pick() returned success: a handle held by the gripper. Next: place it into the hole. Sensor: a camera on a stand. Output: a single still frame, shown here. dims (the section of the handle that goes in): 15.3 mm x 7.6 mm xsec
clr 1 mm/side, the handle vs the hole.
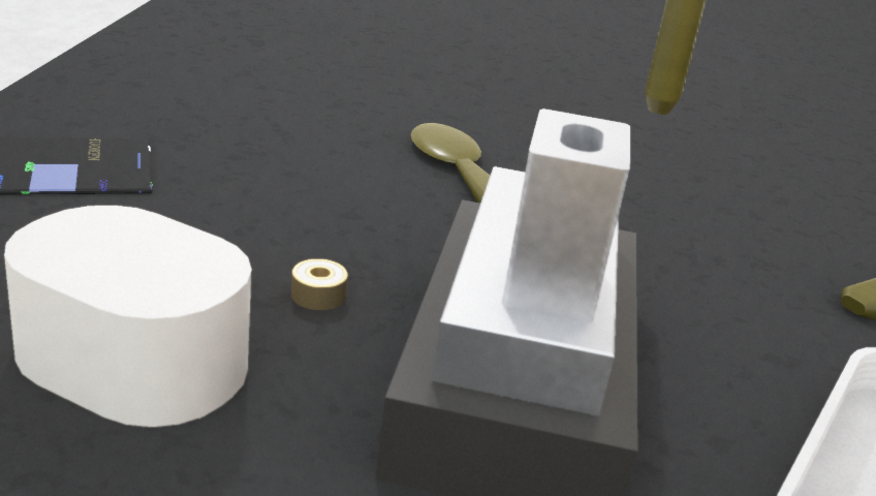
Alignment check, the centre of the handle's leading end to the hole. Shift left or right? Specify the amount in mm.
left, 15 mm
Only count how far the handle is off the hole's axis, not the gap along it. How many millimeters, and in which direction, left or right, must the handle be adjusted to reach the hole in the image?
15 mm, left
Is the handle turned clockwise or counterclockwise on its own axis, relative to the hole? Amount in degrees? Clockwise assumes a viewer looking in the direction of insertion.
clockwise, 8°
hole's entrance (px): (582, 137)
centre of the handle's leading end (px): (660, 107)
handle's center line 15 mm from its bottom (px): (676, 41)
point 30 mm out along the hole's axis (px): (610, 4)
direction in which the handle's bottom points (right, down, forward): [-0.12, 0.87, 0.47]
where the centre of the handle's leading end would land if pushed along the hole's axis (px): (650, 145)
